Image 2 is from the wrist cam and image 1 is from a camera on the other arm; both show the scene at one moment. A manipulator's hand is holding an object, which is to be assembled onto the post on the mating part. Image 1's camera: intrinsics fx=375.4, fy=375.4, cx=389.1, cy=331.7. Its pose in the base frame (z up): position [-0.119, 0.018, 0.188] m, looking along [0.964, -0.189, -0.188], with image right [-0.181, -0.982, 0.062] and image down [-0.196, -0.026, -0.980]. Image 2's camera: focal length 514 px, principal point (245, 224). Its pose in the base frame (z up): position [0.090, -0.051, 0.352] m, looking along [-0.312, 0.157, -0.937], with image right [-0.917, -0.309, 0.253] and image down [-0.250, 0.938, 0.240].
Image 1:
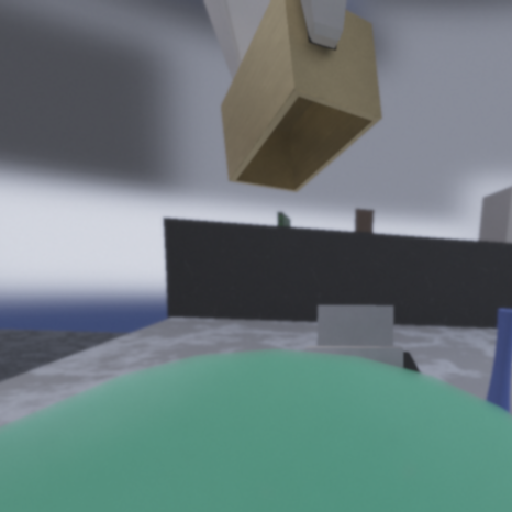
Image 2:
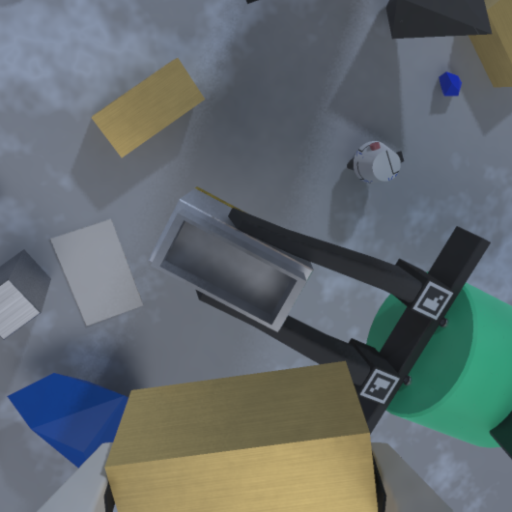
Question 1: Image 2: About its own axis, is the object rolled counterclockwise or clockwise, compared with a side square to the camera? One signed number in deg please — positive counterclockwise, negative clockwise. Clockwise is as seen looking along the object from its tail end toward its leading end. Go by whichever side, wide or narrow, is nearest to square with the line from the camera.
+9
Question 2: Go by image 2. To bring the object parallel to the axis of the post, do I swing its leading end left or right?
Right
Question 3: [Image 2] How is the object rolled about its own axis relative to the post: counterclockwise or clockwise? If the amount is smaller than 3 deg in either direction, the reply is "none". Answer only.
Counterclockwise
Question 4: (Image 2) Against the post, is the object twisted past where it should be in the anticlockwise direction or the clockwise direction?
anticlockwise
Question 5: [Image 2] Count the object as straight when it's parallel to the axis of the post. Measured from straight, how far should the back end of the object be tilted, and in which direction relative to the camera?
8°, toward the camera
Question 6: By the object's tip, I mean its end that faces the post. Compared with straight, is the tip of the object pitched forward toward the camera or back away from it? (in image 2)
The tip is pitched forward toward the camera.
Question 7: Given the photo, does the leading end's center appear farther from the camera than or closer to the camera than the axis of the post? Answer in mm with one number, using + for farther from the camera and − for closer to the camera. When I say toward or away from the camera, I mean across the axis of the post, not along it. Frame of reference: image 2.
+28.4
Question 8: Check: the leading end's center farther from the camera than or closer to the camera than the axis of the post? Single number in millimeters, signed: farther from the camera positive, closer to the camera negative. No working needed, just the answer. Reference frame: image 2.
+28.4
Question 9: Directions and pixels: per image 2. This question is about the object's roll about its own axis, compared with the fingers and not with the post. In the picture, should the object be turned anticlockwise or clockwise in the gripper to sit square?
clockwise
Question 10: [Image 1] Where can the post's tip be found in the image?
(361, 318)
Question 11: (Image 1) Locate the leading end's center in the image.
(296, 154)
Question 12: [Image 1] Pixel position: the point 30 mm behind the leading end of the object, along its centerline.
(287, 70)
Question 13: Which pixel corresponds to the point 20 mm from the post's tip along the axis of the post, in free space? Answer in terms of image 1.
(361, 269)
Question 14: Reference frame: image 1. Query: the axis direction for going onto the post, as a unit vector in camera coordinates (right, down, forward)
[0.00, 0.99, -0.11]
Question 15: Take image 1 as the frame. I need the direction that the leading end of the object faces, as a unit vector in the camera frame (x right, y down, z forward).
[0.11, 0.99, -0.01]
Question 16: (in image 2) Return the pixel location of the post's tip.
(228, 273)
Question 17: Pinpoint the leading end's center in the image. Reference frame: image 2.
(245, 417)
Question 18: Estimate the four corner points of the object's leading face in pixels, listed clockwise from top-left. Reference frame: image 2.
(131, 389), (345, 360), (354, 443), (152, 469)
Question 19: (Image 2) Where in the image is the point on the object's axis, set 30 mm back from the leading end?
(245, 498)
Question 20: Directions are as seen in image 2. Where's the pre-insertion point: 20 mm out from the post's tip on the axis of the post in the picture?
(224, 287)
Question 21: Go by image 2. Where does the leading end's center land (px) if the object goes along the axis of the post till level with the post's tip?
(249, 345)
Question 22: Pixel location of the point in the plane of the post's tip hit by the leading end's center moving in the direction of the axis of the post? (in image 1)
(291, 308)
